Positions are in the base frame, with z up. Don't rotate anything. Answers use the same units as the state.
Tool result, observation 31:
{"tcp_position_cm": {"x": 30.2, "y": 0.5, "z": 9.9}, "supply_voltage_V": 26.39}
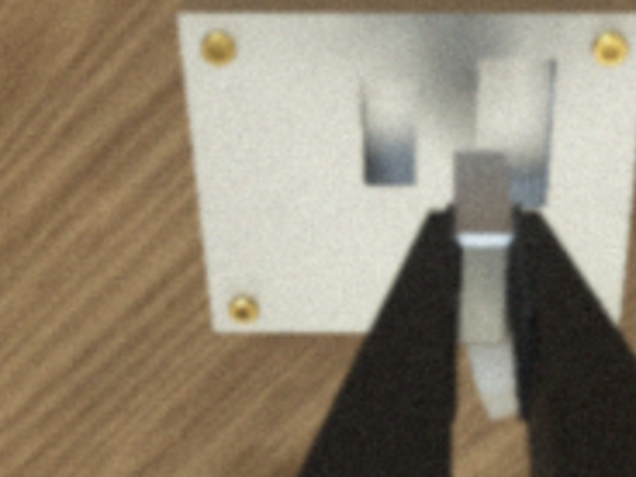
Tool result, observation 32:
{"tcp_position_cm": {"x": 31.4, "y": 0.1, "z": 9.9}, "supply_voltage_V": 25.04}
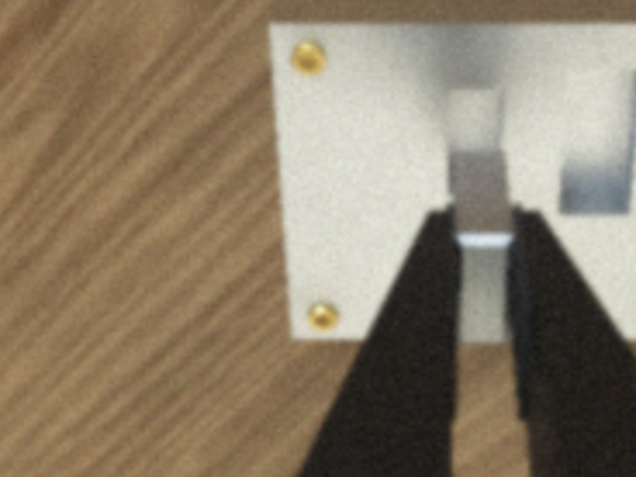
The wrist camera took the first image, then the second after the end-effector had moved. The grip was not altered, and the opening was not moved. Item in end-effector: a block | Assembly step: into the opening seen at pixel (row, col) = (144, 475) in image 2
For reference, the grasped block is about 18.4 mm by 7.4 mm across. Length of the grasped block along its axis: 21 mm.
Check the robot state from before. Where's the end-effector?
{"x": 31.4, "y": 0.1, "z": 9.9}

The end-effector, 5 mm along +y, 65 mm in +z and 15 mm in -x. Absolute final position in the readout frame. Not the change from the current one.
{"x": 29.9, "y": 0.6, "z": 16.4}

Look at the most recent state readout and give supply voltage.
25.04 V

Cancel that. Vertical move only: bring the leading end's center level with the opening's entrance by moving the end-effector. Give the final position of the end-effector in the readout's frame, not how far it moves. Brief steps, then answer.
Now at {"x": 31.4, "y": 0.1, "z": 9.9}
Move by {"x": 0.0, "y": 0.0, "z": -1.4}
x: 31.4 + 0.0 = 31.4
y: 0.1 + 0.0 = 0.1
z: 9.9 - 1.4 = 8.5
Answer: {"x": 31.4, "y": 0.1, "z": 8.5}
